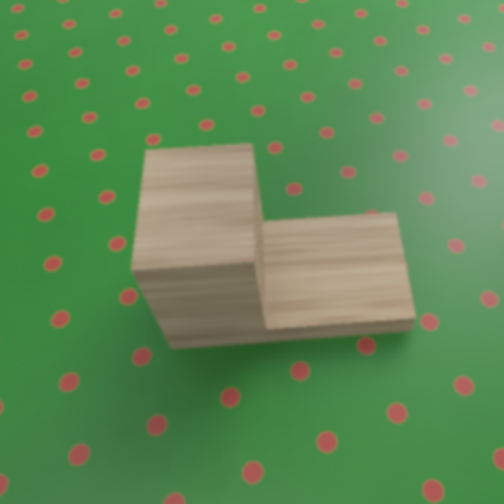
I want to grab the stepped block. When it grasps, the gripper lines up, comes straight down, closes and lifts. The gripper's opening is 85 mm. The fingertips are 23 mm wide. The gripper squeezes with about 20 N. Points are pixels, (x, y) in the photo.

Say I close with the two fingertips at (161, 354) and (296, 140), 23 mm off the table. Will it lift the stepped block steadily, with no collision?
Yes.
